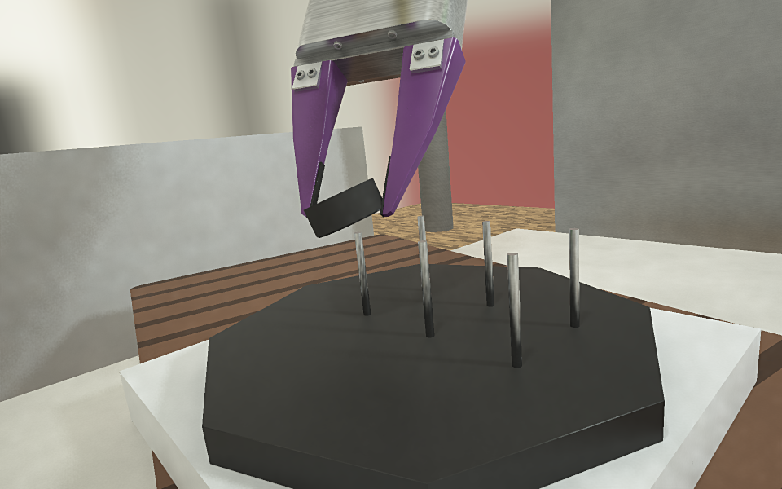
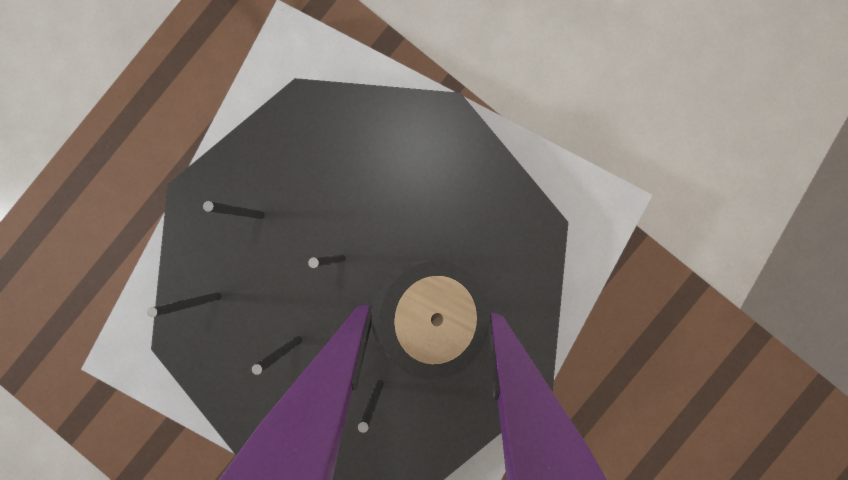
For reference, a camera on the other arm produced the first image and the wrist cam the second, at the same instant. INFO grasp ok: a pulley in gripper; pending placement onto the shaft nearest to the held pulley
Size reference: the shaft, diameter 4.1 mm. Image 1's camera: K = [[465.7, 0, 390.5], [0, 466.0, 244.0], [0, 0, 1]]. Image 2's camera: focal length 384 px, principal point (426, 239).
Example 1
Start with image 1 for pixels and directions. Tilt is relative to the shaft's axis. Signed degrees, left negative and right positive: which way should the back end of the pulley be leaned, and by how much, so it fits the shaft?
+19°
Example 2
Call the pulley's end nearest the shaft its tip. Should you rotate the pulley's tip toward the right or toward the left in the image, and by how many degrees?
Toward the left, 19°
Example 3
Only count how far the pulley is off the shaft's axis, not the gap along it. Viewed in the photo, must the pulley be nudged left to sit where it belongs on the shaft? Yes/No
No
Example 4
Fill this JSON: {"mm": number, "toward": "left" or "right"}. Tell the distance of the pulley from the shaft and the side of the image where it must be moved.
{"mm": 3, "toward": "right"}
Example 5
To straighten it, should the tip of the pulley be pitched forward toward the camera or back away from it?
The tip should be pitched back away from the camera.
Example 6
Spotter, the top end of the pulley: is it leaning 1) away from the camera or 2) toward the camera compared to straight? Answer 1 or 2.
1
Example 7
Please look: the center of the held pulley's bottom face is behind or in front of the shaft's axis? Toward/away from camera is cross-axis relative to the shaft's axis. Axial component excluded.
in front
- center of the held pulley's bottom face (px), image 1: (351, 222)
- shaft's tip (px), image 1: (357, 232)
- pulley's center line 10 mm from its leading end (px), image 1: (343, 204)
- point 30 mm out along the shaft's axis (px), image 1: (351, 175)
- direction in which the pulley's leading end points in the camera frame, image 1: [0.42, 0.90, 0.14]
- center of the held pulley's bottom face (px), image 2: (422, 313)
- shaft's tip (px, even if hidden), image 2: (420, 320)
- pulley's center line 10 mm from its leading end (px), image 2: (431, 317)
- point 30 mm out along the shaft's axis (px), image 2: (416, 339)
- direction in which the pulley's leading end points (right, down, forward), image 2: [-0.31, 0.06, 0.95]
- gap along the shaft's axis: 6 mm
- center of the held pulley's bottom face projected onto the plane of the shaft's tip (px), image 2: (423, 310)
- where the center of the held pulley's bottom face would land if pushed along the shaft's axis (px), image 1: (353, 234)
